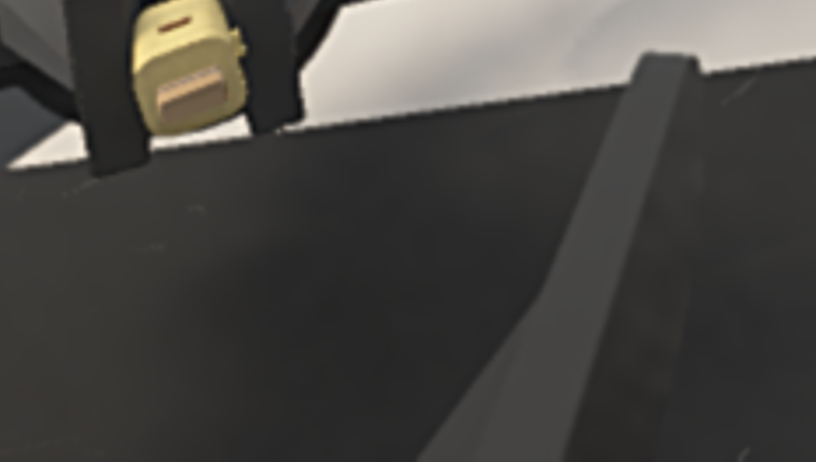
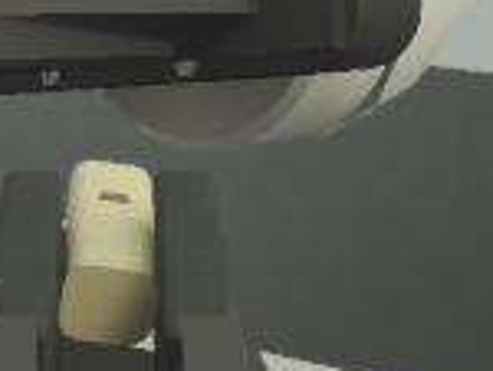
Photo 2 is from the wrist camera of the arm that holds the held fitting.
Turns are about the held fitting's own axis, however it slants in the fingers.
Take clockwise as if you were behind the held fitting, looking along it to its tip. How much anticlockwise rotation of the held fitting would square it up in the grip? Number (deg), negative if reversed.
8
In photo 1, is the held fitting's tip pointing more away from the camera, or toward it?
Toward
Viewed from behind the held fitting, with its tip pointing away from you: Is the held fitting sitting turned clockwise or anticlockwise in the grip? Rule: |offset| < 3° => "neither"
Clockwise
